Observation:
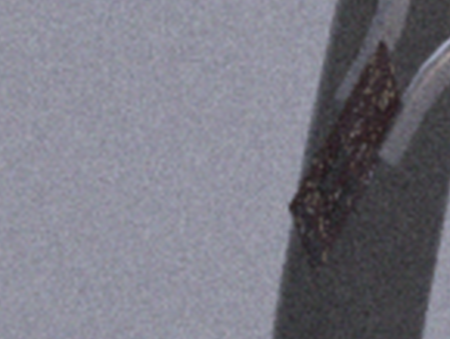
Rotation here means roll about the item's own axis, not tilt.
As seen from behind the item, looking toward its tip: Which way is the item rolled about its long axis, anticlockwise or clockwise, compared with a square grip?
Anticlockwise
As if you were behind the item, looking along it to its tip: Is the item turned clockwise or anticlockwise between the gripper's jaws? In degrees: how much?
Anticlockwise, 24°
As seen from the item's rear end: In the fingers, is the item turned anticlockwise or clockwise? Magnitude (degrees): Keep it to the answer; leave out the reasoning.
Anticlockwise, 24°
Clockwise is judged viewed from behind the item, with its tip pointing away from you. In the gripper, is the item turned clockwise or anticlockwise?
Anticlockwise
